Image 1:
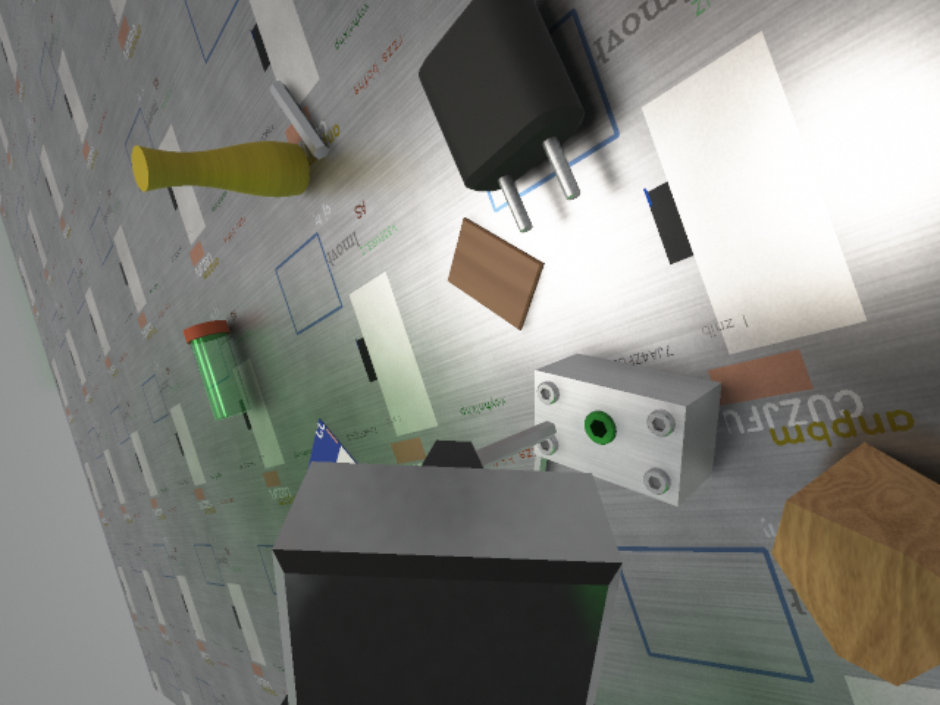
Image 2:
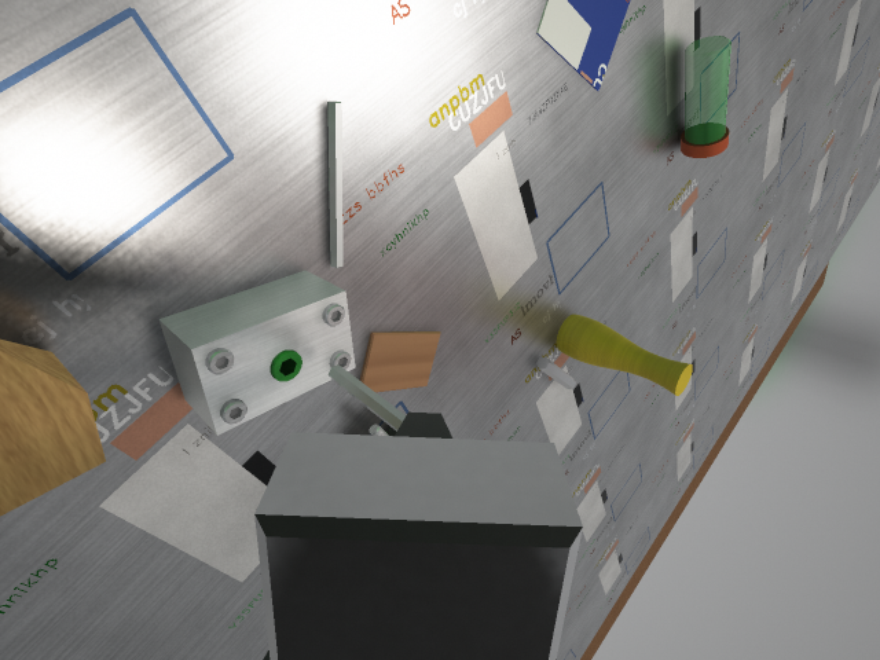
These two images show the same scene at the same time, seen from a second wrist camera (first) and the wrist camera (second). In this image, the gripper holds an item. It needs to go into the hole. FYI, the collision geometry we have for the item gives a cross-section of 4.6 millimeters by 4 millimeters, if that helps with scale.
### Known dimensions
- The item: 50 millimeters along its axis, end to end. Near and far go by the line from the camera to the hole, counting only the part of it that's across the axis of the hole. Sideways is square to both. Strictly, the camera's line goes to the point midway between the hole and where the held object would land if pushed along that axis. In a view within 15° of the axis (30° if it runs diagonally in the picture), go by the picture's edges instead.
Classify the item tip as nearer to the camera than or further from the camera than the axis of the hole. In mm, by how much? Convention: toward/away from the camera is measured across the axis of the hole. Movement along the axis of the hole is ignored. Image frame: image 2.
further, 5.7 mm
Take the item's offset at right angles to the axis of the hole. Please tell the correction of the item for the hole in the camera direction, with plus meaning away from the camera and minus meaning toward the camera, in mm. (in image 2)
-5.7 mm
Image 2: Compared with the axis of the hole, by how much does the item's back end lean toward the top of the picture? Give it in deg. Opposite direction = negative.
-2
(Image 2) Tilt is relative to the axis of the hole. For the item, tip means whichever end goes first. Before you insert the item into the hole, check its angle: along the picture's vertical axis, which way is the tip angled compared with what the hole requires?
Up
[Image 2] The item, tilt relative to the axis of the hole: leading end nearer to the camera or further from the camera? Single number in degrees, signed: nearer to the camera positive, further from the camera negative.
3
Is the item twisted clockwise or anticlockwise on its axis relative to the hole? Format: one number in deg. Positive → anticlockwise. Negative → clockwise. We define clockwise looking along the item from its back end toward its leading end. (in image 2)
-8
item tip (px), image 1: x=550, y=428
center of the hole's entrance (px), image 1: x=598, y=428
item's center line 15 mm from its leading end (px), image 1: x=514, y=444
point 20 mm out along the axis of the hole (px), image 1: x=554, y=454
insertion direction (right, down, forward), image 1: [0.69, -0.22, 0.69]
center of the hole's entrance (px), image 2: x=288, y=367
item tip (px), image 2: x=334, y=371
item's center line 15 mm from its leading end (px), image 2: x=367, y=397
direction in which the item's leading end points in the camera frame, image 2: [-0.69, -0.39, 0.61]
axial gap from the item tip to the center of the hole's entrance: 10.0 mm
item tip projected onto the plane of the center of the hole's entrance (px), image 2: x=315, y=358
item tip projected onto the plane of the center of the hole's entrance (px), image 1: x=571, y=417
